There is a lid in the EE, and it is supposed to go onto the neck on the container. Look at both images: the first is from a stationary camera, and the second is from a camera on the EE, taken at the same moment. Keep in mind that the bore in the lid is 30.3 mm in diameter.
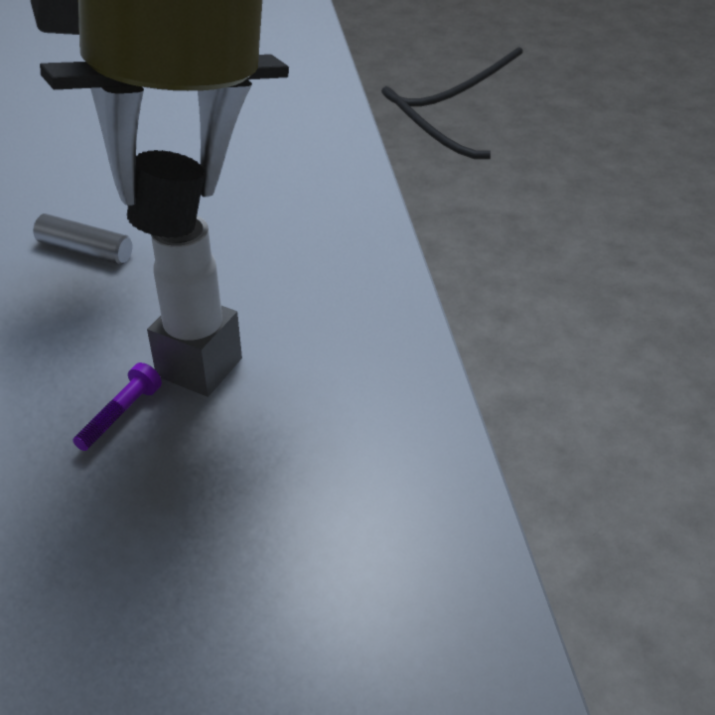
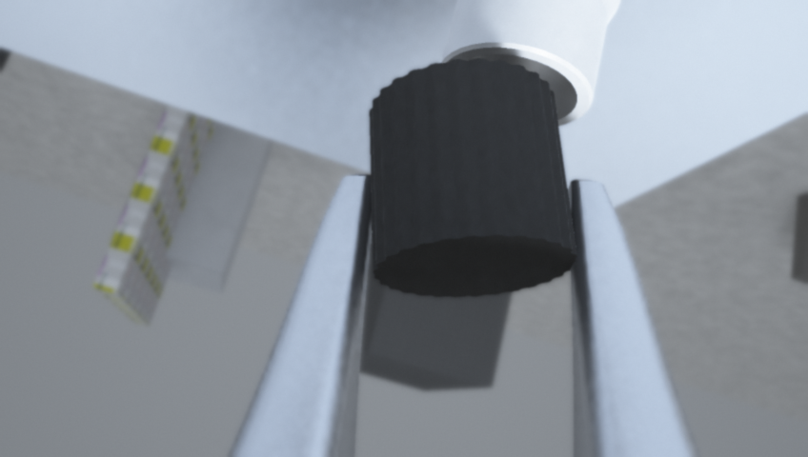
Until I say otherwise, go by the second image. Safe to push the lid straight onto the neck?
No. Swing the lid's rear end 17° to the left and 3° away from the viewer, pivoting on its leading end. Move the lid 8.5 mm to the right and 0.7 mm away from the viewer. Then guide it straight on.
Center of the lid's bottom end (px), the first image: [161, 220]
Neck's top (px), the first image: [179, 229]
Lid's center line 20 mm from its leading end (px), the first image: [166, 185]
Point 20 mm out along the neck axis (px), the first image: [174, 196]
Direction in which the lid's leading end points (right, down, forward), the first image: [-0.25, 0.81, 0.54]
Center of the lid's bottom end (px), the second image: [461, 112]
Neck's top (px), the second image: [512, 92]
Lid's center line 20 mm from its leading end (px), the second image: [469, 211]
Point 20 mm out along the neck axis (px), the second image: [490, 186]
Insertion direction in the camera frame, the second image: [0.25, -0.92, 0.31]
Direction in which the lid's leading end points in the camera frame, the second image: [-0.04, -0.93, 0.37]
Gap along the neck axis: 7.2 mm
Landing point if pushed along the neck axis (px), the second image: [469, 80]
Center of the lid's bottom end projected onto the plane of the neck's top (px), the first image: [162, 232]
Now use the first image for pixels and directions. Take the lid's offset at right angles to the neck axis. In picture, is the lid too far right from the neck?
No
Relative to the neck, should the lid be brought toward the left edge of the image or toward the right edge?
It should be brought toward the right edge.
